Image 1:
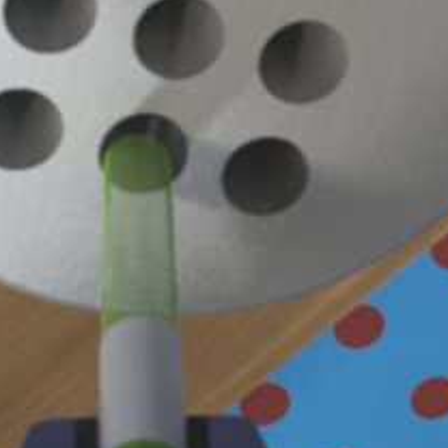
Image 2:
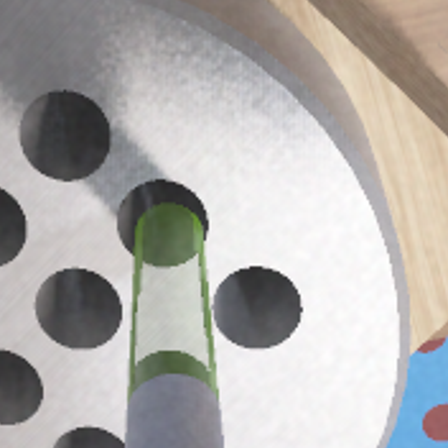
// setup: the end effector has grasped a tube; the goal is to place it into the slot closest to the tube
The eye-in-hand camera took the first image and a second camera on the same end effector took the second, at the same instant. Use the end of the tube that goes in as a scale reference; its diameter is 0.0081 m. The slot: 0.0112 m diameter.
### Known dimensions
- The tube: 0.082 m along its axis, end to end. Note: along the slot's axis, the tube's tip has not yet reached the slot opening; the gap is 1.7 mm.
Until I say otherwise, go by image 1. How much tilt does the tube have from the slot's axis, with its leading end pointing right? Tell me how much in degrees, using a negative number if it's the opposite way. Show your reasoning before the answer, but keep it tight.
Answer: Leading end at [137, 161]
50 mm back along its center line: [141, 404]
If it were straight, that would be at [202, 401]
The difference has a component of 58.7 px left
At about 10.32 px/mm, that's 58.7 / 10.32 = 5.7 mm
Its tail end leans asin(5.7 / 50) = 7° that way, so its leading end points right
=> 7
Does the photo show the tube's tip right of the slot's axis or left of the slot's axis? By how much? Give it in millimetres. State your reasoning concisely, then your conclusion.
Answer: Leading end at [137, 161], slot at [143, 153]
Gap along the axis ≈ 1.7 mm
Pushed straight in, it lands at [135, 155]
Its miss has a component of 8.4 px left
Scale that way ≈ 8.21 px/mm
Offset = 8.4 / 8.21 = 1.0 mm
=> 1.0 mm left
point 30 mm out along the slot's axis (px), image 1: [179, 282]
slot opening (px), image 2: [162, 224]
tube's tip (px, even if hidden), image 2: [169, 231]
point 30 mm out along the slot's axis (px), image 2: [130, 328]
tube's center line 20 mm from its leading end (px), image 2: [170, 307]
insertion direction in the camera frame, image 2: [0.08, -0.29, 0.95]
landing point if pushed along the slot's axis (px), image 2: [170, 227]
